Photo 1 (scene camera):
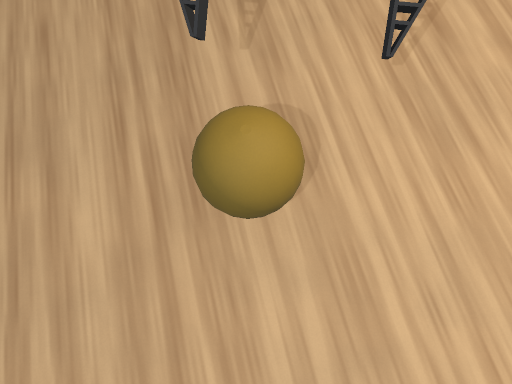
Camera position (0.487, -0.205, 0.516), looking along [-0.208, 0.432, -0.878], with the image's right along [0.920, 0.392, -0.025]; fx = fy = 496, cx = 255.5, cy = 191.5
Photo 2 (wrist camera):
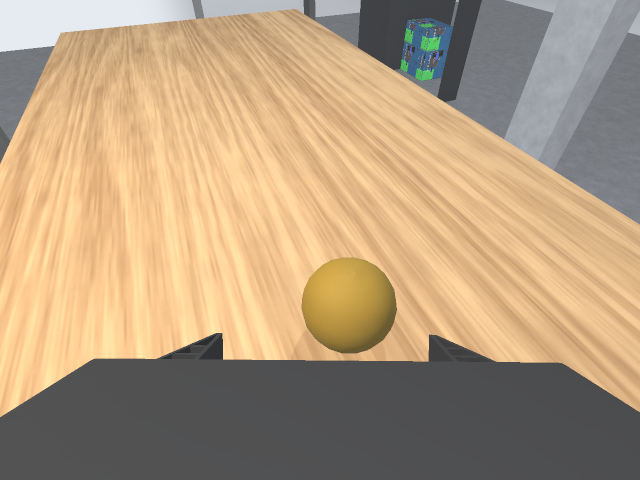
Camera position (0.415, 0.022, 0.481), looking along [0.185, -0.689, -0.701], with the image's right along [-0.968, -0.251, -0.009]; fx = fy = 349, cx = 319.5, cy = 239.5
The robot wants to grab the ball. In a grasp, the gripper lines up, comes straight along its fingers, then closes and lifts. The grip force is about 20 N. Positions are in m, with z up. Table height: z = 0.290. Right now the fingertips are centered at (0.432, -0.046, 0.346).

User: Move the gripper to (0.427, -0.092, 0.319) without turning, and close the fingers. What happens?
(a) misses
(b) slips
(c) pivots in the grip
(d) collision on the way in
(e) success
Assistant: e

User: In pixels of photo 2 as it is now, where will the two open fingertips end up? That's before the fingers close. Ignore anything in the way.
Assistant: (278, 303) and (431, 304)

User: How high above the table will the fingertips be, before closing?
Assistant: 0.029 m

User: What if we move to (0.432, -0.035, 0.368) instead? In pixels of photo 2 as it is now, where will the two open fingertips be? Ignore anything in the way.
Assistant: (196, 351) and (440, 353)

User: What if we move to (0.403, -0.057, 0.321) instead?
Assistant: (301, 370) and (481, 372)
